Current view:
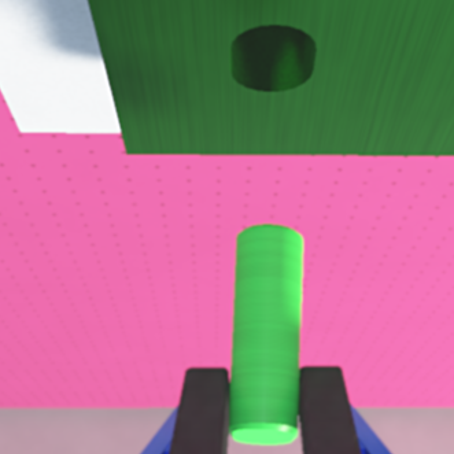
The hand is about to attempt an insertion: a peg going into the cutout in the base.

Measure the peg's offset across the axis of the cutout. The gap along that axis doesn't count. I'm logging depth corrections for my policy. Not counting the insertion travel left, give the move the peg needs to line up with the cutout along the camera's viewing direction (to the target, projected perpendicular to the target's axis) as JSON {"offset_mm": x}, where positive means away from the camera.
{"offset_mm": -12}
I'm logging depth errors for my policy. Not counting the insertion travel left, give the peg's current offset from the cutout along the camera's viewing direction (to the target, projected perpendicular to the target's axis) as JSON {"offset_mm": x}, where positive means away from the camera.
{"offset_mm": 12}
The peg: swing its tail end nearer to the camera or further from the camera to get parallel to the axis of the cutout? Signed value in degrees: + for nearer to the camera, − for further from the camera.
-0.5
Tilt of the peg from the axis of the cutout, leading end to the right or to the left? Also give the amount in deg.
right, 2.7°
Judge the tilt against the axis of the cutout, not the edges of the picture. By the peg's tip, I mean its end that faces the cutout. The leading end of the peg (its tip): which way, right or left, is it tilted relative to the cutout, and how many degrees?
Right, 2.7°
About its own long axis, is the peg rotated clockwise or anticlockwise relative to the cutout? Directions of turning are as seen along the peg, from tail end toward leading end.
anticlockwise
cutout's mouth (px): (272, 60)
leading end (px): (269, 241)
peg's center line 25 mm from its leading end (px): (263, 419)
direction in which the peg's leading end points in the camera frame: [0.03, -0.98, 0.18]
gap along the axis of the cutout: 20 mm
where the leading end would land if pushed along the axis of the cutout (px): (267, 108)
